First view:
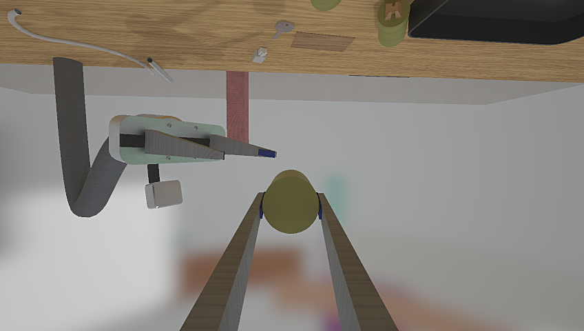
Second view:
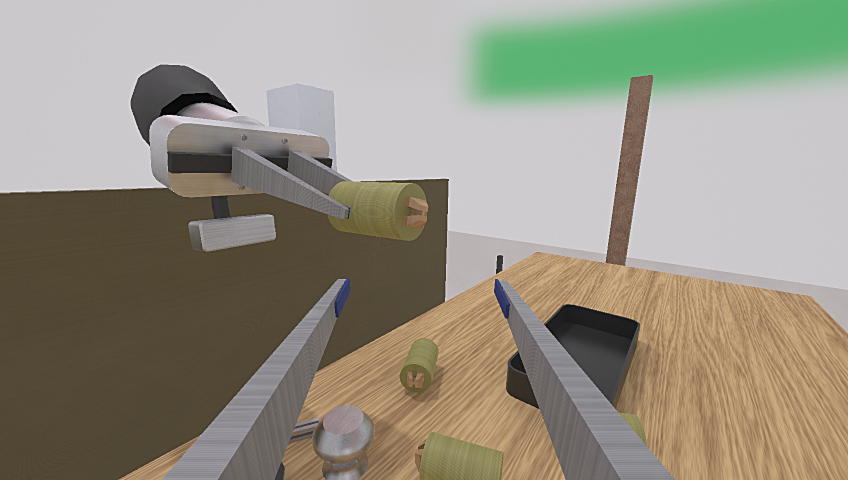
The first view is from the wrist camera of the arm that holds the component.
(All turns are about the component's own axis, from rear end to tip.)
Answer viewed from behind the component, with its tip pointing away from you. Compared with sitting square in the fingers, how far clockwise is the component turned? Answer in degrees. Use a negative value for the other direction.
-12
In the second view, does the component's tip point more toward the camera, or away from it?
Toward
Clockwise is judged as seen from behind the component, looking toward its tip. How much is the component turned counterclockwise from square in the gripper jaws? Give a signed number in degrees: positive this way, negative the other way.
+12
